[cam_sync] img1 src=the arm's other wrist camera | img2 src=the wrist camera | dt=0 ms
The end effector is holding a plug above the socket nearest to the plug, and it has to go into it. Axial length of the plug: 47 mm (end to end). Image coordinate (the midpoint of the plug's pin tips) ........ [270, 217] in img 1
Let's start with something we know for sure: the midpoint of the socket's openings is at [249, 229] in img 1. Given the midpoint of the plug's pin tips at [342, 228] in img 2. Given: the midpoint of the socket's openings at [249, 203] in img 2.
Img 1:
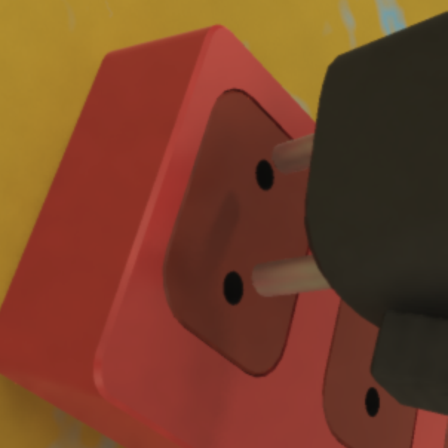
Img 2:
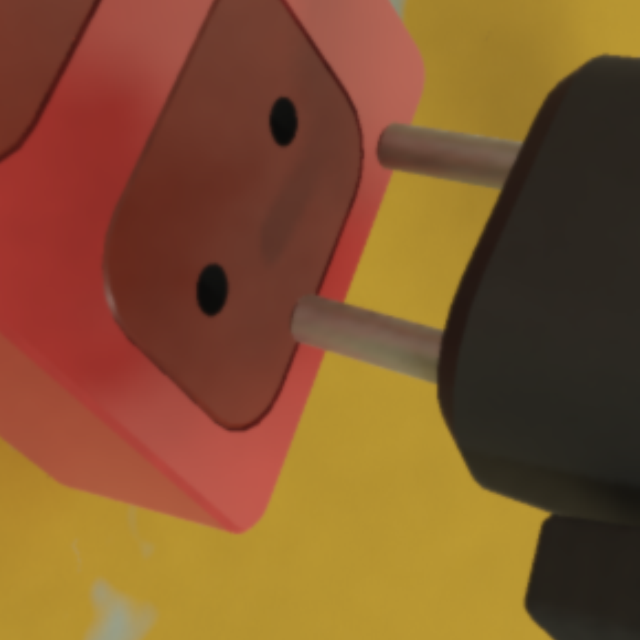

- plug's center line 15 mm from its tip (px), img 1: [370, 195]
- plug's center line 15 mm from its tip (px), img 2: [516, 267]
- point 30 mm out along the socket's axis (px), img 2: [604, 209]
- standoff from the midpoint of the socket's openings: 7 mm
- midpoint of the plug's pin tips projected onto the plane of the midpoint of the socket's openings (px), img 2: [277, 226]
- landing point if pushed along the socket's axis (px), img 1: [228, 218]
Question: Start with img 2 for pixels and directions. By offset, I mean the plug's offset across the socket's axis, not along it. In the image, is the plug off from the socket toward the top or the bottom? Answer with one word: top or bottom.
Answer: bottom
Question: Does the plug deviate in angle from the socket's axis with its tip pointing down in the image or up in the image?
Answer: up
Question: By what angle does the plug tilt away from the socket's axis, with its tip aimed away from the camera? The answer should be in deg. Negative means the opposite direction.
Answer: -5.4
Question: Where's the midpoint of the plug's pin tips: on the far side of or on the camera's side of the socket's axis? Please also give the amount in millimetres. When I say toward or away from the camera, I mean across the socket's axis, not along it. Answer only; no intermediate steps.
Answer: 5 mm to the far side
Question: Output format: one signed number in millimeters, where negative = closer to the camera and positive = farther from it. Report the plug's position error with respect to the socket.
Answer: 5
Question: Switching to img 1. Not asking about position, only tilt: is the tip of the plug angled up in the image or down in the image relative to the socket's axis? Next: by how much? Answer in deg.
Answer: 10.0 deg down
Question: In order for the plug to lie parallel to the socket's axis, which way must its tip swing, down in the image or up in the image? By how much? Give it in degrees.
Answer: 10.0 deg up
